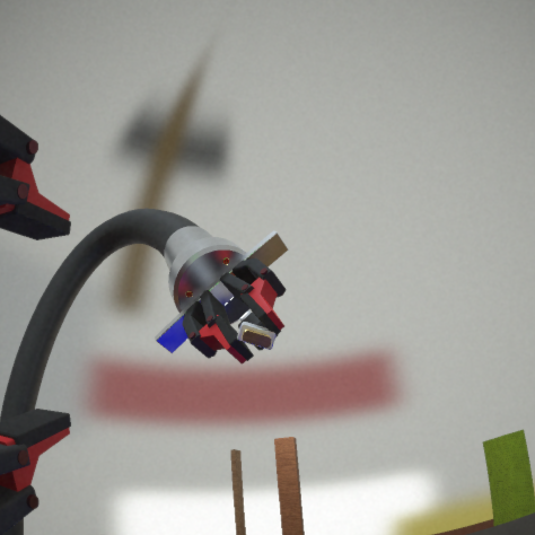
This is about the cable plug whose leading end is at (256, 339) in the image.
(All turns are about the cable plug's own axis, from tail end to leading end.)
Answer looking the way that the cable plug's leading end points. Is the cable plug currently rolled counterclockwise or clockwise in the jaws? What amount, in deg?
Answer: 31° clockwise
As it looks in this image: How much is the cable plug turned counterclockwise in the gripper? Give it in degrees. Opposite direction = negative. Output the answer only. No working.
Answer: 31
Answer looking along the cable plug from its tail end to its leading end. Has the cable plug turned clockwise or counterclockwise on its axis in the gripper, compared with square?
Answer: clockwise
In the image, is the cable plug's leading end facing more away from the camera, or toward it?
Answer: toward
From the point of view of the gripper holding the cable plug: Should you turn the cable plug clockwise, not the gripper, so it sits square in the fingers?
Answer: no
